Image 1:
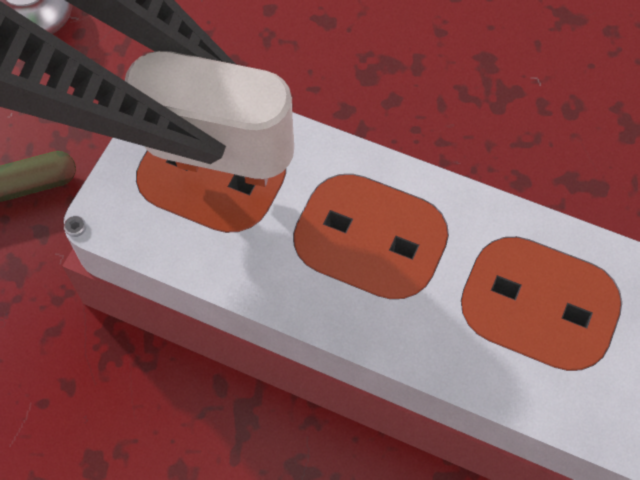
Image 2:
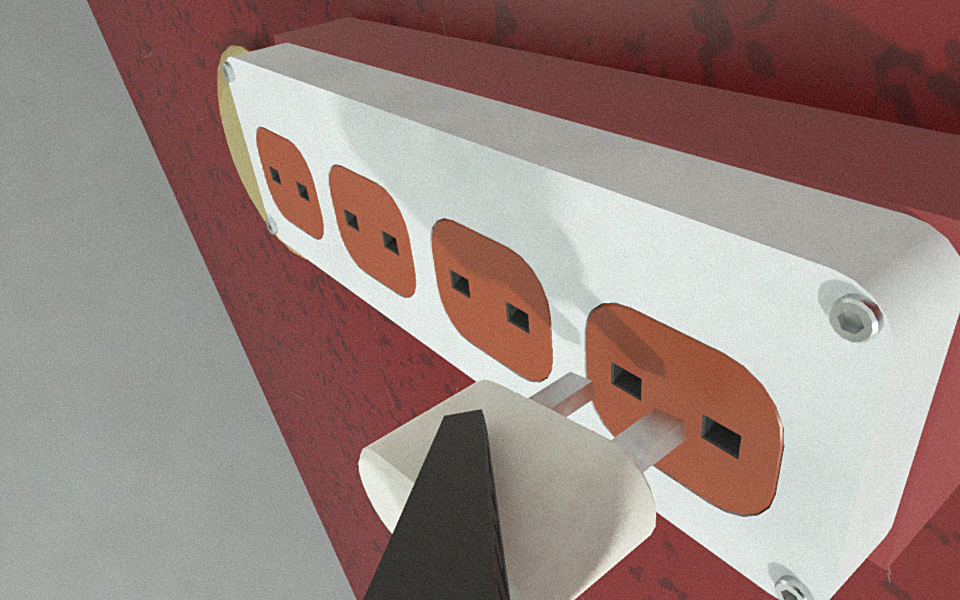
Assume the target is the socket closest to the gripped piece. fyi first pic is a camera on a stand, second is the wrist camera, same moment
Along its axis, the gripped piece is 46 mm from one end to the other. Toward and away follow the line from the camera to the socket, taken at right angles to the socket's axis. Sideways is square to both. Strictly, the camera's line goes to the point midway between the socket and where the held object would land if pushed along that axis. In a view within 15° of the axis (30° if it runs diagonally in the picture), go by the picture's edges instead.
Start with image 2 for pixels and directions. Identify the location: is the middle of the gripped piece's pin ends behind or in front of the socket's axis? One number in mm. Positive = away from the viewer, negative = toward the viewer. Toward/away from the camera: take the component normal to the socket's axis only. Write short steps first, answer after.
Image 2: leading end at (625, 401), socket at (670, 407)
Image 1: leading end at (223, 172), socket at (211, 171)
Let g be the gap along the axis, d the offset away from image 2's camera, and s the offset downward in image 2
s ≈ -5.7 mm
In image 2 it looks 5.9 mm out along the axis: 0.8 g + 0.6 d + 0.02 s = 5.9
In image 1 it looks 3.6 mm across the axis (right is positive): 0.96 d - 0.29 s = 3.6
Solving: g = 6.0 mm, d = 2.0 mm
So: +2.0
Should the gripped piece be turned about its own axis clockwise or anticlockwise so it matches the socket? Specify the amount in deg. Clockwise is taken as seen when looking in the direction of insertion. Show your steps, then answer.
Across its leading end, its midline runs from (624, 392) to (627, 410)
Matched to the socket, that would run from (625, 393) to (625, 409)
So it's rolled about 10° anticlockwise
So: 10° clockwise
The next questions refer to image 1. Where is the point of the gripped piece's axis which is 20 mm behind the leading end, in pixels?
(216, 138)
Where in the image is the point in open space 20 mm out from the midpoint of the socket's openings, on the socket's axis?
(204, 138)
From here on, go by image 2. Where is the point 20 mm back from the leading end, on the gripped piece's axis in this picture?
(548, 455)
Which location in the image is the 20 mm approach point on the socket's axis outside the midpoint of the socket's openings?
(596, 461)
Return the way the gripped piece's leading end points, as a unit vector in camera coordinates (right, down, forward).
[0.78, -0.40, 0.48]
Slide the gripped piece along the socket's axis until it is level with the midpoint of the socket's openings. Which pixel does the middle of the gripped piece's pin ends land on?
(646, 386)
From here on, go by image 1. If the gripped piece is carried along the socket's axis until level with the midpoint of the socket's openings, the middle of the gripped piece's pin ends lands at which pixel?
(225, 182)
